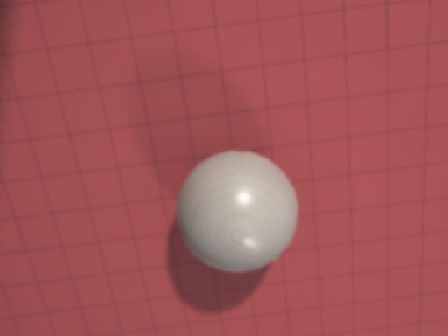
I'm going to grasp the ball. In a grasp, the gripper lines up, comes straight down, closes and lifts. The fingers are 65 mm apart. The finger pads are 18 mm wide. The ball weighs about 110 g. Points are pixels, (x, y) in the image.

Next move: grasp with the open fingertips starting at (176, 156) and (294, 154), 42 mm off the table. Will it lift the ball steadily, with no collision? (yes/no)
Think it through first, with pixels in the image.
Way in: clear.
The fingers overlap it by 16 mm from their tips.
They meet a corner or a slope.
That's too steep for friction to hold.
Answer: no
